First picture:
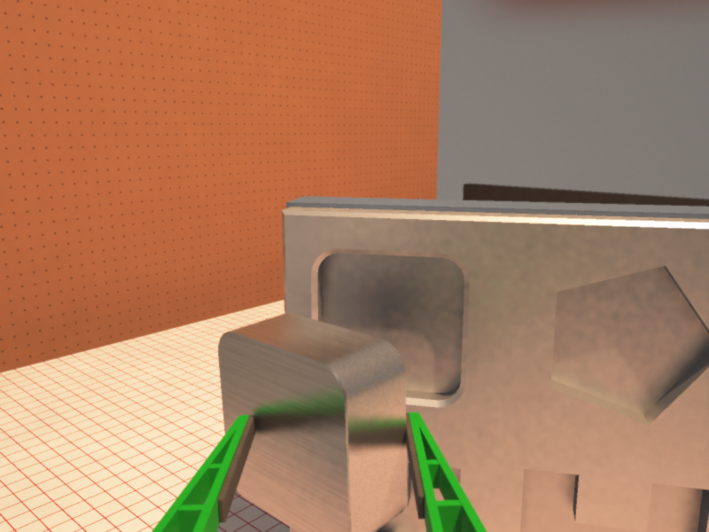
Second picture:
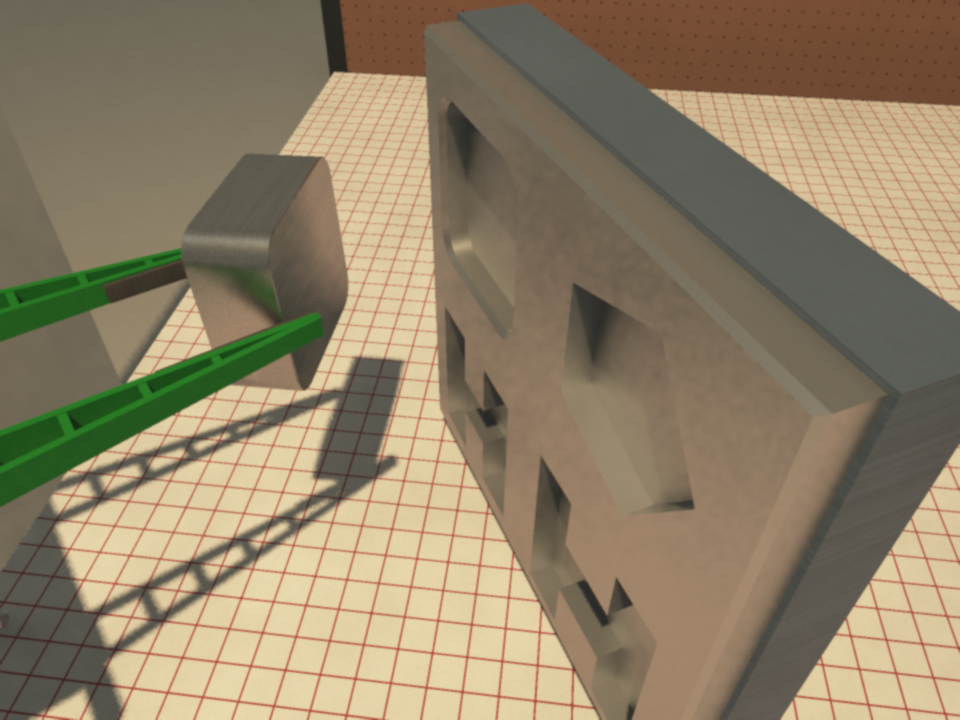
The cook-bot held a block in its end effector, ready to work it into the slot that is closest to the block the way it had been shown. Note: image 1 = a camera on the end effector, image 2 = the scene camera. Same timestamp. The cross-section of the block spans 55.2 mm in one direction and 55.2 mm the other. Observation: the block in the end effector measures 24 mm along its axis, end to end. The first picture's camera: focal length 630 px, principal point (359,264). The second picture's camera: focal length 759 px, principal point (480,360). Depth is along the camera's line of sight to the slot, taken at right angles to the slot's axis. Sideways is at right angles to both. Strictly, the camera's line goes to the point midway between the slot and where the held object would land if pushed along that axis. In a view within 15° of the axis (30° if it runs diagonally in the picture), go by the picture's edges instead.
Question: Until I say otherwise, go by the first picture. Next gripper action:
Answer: Tilt the block's back end 25.2° right and 17.3° closer to the camera, pivoting on its leading end. Shift the block 13.1 mm closer to the camera. Then push it straight in.
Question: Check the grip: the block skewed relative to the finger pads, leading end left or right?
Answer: right
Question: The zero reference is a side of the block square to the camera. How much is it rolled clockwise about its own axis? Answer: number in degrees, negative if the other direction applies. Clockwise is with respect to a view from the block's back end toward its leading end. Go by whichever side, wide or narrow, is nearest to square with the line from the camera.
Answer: 34.1
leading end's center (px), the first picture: (338,409)
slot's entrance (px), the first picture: (387,328)
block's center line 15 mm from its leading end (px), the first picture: (302,426)
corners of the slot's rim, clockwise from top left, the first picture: (315,253), (464,259), (459,404), (317,391)
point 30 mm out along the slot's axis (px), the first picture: (371,355)
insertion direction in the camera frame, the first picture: [0.22, -0.20, 0.95]
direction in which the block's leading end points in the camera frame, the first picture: [0.68, -0.18, 0.71]
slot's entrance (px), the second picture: (474,219)
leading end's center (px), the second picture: (315,273)
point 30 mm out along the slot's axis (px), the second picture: (379,240)
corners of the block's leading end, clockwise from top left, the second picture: (326,146), (351,293), (303,403), (264,246)
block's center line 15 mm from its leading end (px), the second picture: (267,270)
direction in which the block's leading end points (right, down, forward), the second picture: [0.99, 0.07, -0.12]
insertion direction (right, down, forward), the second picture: [0.92, -0.25, 0.29]
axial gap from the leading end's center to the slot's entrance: 48.9 mm
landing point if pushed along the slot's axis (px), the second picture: (466,239)
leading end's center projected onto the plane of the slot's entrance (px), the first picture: (370,355)
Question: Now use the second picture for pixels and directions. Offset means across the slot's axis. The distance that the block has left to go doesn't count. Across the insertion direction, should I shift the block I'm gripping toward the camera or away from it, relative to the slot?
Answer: I should shift it toward the camera.
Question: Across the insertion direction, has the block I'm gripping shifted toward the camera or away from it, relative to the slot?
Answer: It has shifted away from the camera.
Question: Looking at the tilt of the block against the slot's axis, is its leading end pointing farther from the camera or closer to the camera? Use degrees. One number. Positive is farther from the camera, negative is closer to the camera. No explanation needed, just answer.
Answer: -26.6
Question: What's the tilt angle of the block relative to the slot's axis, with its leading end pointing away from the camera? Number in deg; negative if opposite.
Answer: -26.6
